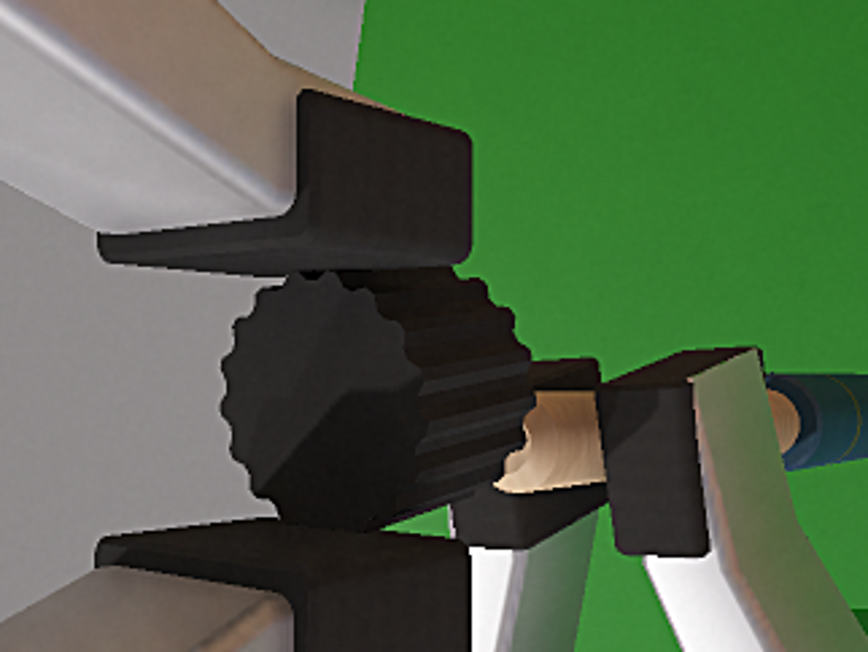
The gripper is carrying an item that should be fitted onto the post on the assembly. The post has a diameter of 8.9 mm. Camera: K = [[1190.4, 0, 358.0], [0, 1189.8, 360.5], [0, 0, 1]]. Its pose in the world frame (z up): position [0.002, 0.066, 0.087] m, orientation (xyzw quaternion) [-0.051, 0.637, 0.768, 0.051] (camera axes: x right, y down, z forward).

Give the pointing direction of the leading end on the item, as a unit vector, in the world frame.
[-0.61, 0.79, -0.04]

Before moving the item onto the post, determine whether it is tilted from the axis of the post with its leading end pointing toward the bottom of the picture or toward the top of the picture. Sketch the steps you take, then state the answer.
Leading end at (430, 382)
10 mm back along its center line: (352, 398)
If it were straight, that would be at (351, 382)
The difference has a component of 15.9 px toward the bottom of the picture
At about 13.72 px/mm, that's 15.9 / 13.72 = 1.2 mm
Its rear end leans asin(1.2 / 10) = 7° that way, so its leading end points toward the top of the picture
Answer: up

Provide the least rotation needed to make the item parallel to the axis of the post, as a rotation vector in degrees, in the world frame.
[5, 4, 2]

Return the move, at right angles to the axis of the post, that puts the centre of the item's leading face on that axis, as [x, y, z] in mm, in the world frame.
[0.1, -0.4, 5.5]

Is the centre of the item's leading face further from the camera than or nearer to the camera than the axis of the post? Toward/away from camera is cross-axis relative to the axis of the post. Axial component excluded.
nearer

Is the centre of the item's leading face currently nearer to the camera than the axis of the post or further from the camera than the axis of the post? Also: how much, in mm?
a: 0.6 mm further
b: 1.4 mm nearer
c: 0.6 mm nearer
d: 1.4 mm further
b

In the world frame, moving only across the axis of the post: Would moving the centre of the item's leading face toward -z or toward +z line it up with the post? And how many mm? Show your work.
Move toward the bottom of the picture ≈ 5.3 mm, along [-0.18, -0.23, 0.96]
Move further from the camera ≈ 1.4 mm, along [0.76, 0.59, 0.29]
z: 5.3 × 0.96 + 1.4 × 0.29 = 5.5 mm
Answer: 5.5 mm +z
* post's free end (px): (504, 443)
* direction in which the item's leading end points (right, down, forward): [0.62, -0.10, 0.78]
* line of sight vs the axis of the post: 32 degrees
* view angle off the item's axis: 36 degrees
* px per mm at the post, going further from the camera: 9.7
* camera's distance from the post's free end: 10.6 cm
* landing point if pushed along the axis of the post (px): (514, 382)
